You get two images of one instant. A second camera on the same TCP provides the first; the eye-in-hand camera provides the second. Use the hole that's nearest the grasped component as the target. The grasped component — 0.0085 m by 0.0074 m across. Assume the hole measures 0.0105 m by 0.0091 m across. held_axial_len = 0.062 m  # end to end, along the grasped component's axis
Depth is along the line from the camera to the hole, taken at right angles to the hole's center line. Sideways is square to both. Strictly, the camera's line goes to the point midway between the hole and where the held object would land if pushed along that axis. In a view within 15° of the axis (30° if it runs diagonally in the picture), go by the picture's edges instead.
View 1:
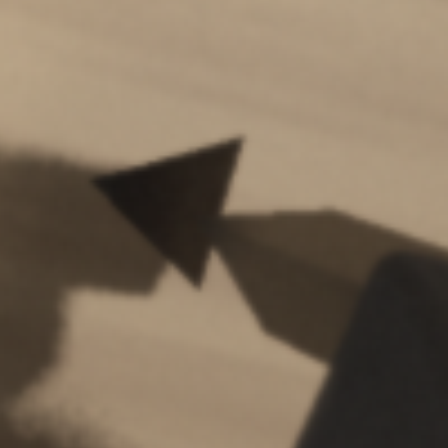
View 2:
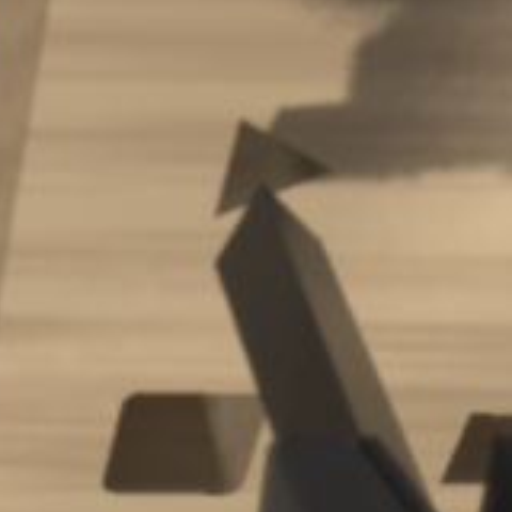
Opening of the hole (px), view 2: [262, 170]
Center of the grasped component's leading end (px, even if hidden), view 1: [260, 251]
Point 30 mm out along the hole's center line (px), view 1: [380, 284]

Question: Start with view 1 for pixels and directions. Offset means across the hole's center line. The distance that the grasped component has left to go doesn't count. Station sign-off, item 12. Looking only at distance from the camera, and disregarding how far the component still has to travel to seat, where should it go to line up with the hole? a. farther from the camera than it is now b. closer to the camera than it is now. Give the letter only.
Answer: b
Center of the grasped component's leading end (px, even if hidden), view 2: [263, 224]
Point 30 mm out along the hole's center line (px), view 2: [363, 420]
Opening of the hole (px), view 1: [177, 202]
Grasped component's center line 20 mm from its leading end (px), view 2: [331, 398]

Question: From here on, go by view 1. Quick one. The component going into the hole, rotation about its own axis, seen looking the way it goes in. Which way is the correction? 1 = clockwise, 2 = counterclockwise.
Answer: 2

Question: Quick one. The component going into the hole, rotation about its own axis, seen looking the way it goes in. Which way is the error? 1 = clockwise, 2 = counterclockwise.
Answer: 1
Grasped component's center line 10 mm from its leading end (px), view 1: [328, 280]
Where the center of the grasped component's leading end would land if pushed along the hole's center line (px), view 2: [237, 158]
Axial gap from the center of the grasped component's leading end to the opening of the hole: 9.0 mm
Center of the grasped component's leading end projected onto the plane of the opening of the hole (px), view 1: [207, 228]

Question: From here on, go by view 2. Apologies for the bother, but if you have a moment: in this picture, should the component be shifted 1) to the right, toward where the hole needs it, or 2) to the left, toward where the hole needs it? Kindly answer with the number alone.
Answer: 1
